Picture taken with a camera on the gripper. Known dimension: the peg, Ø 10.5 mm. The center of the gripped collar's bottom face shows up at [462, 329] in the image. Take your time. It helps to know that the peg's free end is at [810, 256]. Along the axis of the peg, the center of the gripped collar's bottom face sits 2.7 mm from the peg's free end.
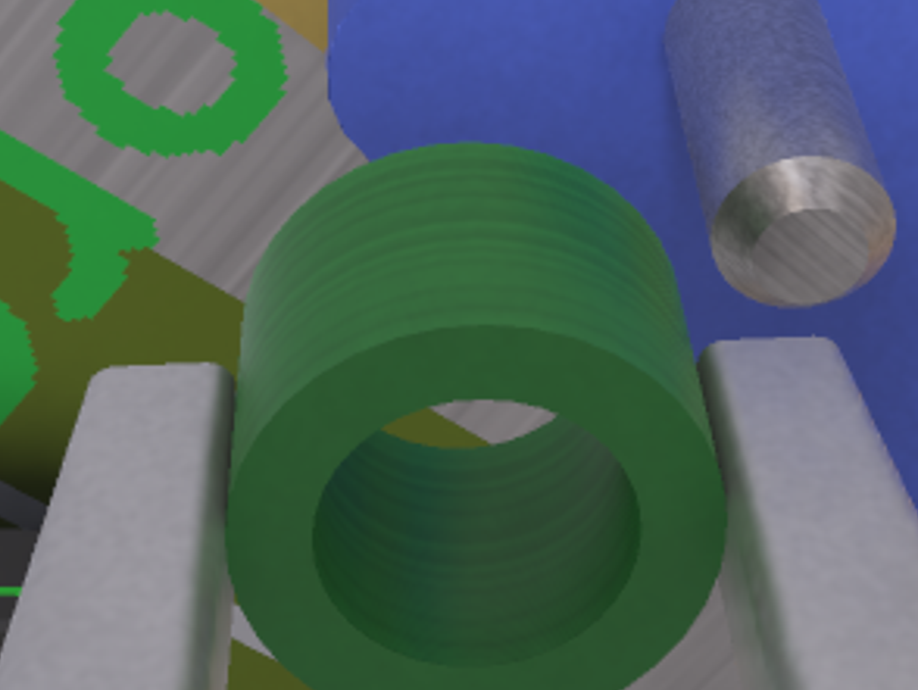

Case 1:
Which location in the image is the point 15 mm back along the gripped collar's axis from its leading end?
[477, 534]

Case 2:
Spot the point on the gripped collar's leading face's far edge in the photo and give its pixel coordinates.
[499, 504]

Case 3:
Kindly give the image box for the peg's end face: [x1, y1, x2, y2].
[752, 208, 868, 303]

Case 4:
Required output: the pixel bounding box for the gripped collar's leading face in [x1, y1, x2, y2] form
[242, 139, 679, 508]

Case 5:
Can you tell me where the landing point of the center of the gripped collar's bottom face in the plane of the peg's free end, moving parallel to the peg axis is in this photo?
[460, 296]

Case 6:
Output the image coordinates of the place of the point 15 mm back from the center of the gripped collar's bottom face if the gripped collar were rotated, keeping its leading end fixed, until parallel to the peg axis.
[476, 549]

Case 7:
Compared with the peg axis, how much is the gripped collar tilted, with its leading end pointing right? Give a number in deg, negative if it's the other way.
-0.8

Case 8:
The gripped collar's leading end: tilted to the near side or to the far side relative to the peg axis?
Far side

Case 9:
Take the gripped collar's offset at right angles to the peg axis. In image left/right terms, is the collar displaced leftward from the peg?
Yes
